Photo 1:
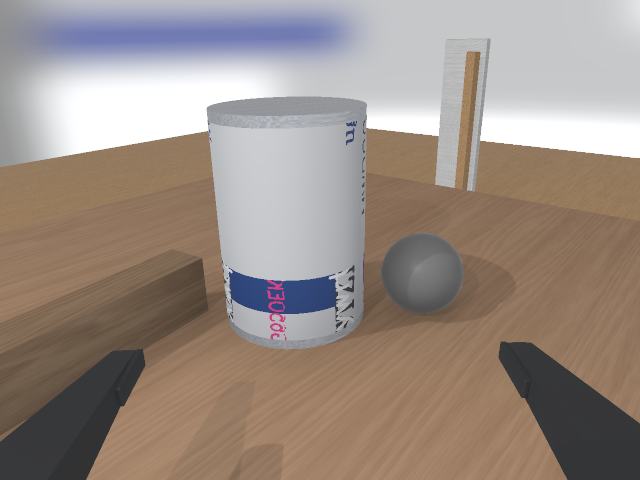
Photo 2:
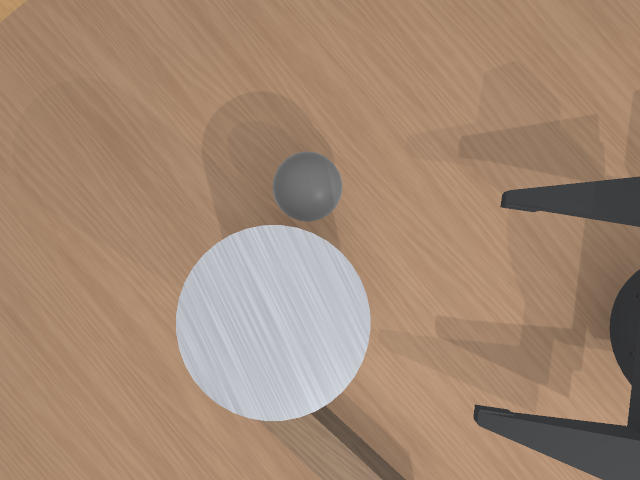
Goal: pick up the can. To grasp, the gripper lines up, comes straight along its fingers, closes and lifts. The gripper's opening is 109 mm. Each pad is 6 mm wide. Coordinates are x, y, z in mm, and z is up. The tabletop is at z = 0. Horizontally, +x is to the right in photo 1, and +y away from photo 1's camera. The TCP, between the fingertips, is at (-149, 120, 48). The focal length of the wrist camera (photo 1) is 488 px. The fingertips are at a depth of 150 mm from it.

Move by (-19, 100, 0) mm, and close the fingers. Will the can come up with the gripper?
Yes.
